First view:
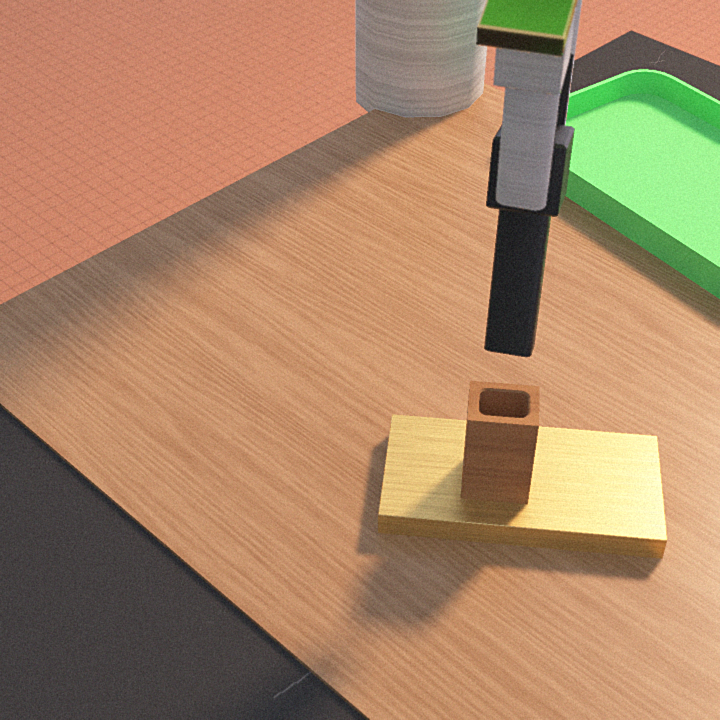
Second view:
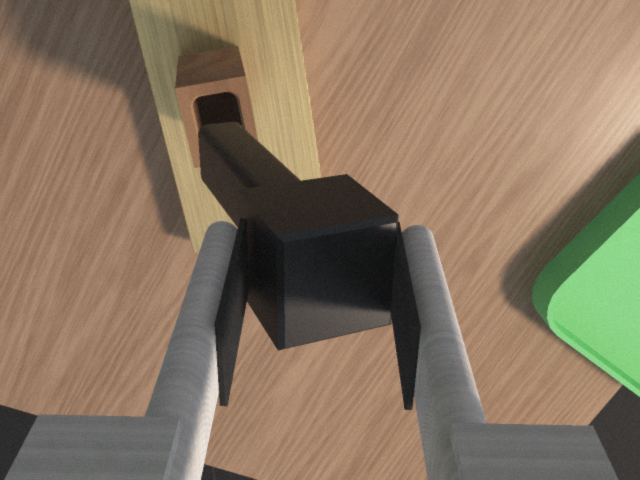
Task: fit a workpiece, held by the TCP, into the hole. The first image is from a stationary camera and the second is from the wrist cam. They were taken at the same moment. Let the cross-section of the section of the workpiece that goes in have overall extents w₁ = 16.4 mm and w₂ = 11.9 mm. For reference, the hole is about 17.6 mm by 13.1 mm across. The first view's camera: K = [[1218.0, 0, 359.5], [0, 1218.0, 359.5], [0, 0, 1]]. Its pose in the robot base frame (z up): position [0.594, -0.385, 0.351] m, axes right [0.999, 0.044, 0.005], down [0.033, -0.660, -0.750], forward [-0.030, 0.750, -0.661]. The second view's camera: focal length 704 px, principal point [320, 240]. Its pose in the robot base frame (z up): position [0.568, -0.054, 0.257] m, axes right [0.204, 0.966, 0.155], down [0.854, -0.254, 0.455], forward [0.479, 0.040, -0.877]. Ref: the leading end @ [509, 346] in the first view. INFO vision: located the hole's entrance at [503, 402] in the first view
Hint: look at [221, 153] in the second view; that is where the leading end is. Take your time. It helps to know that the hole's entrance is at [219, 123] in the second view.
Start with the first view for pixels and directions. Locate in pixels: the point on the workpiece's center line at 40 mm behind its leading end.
[522, 238]
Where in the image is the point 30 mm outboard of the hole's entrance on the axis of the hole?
[511, 338]
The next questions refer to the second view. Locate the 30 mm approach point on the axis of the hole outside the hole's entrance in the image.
[222, 158]
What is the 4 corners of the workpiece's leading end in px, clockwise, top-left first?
[197, 125], [241, 120], [244, 178], [201, 184]
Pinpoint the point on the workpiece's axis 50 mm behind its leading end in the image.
[287, 227]
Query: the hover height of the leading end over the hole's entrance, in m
0.0266 m
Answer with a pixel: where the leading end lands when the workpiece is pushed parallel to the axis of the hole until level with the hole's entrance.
[218, 122]
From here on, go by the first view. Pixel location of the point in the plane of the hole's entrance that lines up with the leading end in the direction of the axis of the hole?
[502, 403]
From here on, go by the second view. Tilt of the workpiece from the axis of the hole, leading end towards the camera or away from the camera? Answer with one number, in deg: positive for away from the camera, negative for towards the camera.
1
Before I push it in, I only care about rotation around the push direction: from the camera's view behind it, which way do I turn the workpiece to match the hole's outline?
Counterclockwise
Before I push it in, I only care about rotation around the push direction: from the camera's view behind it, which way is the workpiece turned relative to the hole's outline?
Clockwise
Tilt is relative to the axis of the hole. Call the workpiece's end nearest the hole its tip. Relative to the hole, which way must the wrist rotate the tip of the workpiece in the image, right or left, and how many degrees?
Right, 14 degrees
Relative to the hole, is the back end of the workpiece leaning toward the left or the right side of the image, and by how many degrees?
Toward the right side, 14 degrees
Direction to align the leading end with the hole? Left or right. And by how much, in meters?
right, 0.0002 m
